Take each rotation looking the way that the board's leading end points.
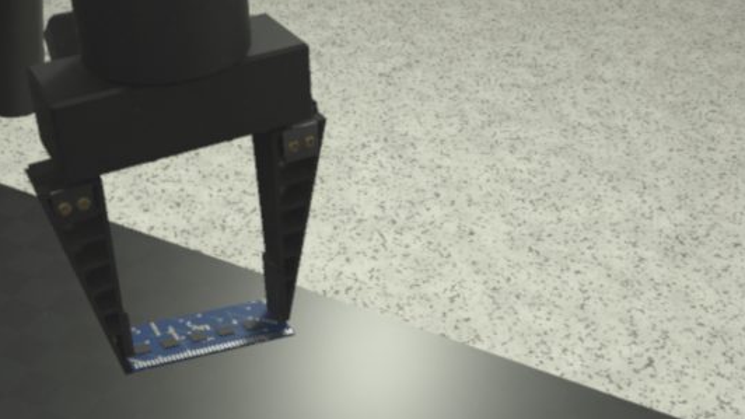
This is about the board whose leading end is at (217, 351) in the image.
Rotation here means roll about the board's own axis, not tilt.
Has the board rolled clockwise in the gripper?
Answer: no
